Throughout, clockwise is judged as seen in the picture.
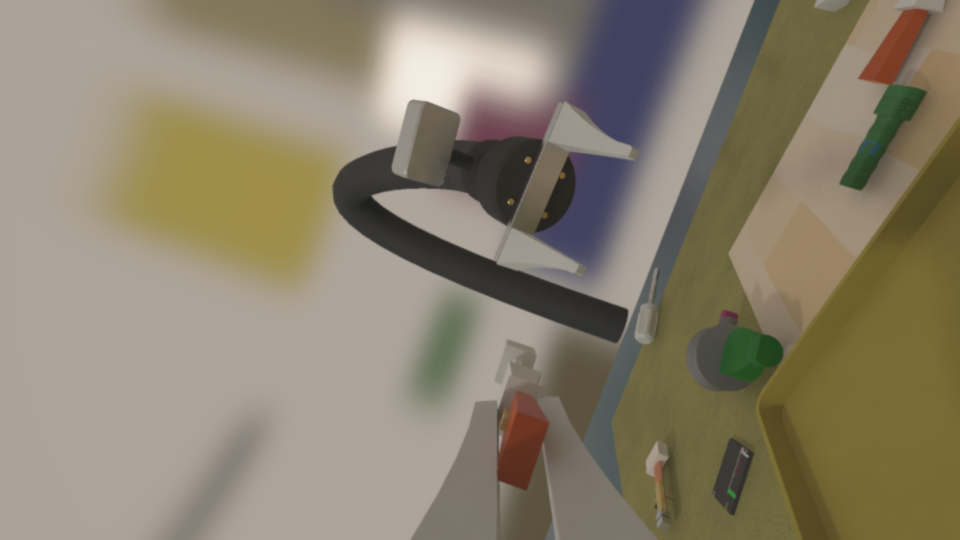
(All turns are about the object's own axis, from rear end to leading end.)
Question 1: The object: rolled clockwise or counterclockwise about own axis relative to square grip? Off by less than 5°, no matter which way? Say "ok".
Clockwise
